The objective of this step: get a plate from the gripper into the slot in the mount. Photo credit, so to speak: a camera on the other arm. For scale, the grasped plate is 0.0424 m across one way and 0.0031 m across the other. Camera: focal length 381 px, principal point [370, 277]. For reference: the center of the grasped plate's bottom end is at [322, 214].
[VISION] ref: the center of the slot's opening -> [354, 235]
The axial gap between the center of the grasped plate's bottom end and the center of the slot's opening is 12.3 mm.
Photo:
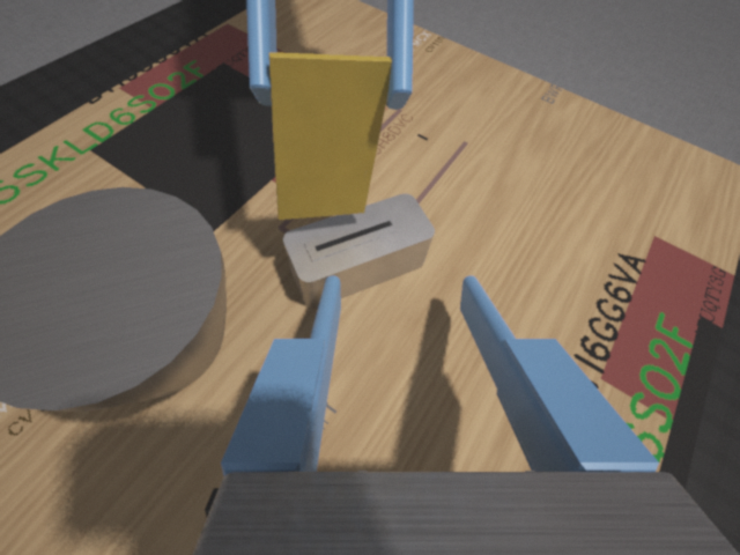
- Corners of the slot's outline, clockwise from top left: [314, 246], [389, 220], [392, 225], [316, 251]
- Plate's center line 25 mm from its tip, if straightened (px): [319, 178]
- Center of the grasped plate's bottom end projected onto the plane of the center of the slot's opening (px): [323, 229]
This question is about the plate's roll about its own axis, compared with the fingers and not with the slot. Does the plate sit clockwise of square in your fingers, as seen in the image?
No
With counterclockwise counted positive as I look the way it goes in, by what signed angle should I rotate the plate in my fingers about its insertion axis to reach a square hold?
-12°
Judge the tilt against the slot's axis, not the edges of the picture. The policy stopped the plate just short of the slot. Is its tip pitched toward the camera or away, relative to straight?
Its tip is pitched toward the camera.
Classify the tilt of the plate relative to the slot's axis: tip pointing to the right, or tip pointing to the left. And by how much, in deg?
Left, 6°
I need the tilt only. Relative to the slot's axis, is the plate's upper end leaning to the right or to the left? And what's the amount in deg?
Right, 6°
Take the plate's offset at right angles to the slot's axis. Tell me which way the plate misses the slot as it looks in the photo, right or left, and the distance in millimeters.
Left, 16.0 millimeters
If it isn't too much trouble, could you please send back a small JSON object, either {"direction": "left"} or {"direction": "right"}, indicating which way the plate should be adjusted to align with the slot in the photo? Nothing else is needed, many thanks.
{"direction": "right"}
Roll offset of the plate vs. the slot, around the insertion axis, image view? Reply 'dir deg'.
cw 11
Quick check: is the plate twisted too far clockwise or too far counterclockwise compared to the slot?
clockwise
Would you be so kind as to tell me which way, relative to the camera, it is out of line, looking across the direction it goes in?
Away from the camera
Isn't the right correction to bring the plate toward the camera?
Yes
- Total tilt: 9°
